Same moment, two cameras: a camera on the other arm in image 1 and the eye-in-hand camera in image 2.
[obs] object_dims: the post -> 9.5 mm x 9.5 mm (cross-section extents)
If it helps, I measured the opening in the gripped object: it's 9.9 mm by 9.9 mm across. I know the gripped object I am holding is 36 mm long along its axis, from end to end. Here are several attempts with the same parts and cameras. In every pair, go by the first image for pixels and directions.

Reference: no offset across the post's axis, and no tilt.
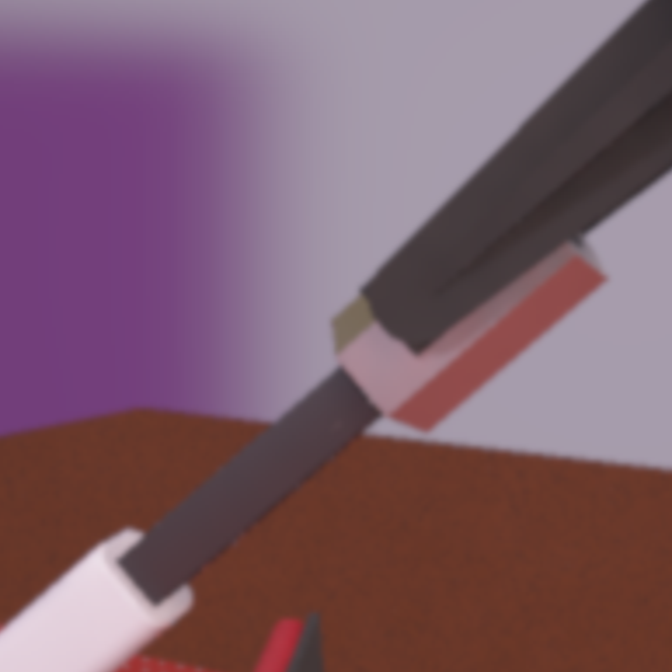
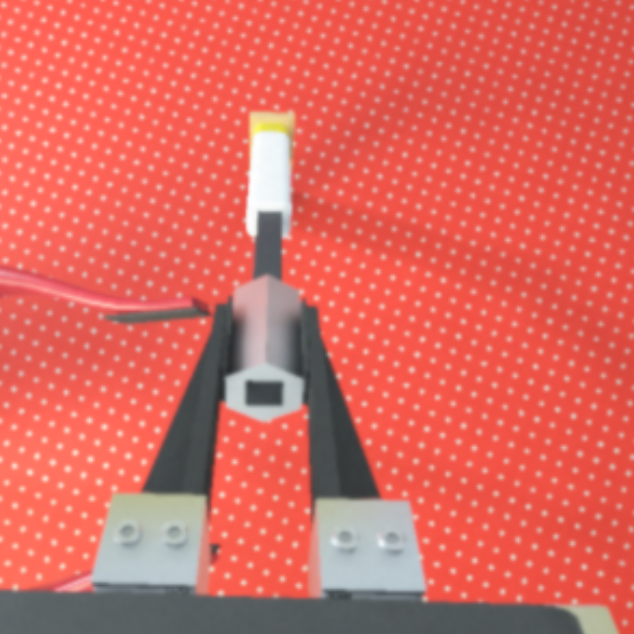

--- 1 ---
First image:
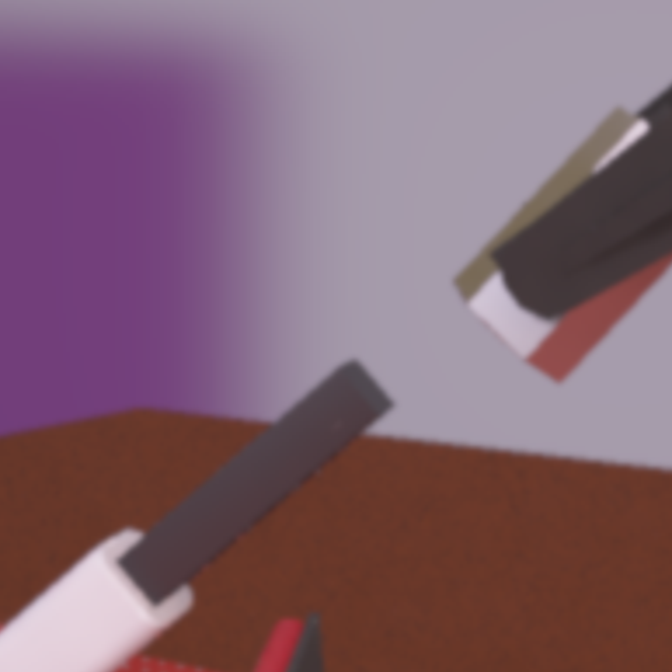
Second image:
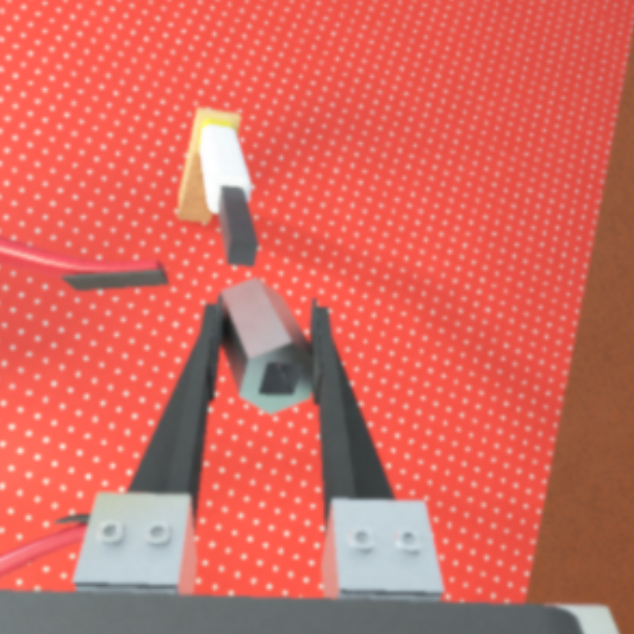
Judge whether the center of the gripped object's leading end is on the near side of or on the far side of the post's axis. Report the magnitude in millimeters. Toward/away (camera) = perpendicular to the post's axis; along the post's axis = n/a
0.2 mm to the far side
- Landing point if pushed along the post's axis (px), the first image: (400, 423)
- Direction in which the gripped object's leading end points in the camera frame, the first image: [-0.69, 0.73, 0.00]
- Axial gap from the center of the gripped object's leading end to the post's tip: 21.0 mm
